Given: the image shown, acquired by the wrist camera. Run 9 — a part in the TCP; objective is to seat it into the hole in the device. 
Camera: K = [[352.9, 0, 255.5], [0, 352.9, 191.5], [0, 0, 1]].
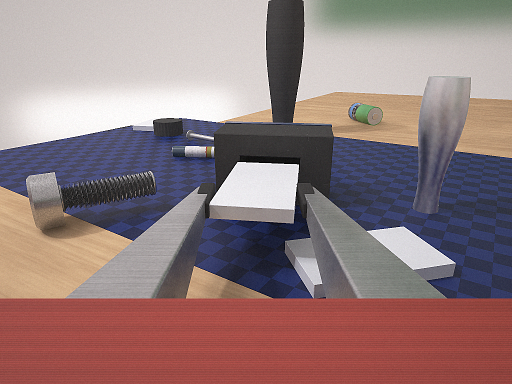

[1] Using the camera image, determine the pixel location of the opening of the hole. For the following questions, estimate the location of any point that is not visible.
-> [269, 163]
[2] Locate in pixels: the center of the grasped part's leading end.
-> [267, 168]
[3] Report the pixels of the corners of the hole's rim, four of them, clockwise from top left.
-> [239, 156], [300, 158], [299, 170], [239, 167]
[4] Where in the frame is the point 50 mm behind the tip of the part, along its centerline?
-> [255, 200]
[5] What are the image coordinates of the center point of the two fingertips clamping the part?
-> [256, 189]
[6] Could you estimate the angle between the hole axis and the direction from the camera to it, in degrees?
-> 17°
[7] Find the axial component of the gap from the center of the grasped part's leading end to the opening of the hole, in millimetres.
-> 10.2 mm
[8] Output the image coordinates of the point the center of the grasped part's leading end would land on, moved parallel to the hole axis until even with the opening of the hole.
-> [269, 163]
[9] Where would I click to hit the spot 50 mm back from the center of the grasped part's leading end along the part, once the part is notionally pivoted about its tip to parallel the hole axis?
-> [255, 199]
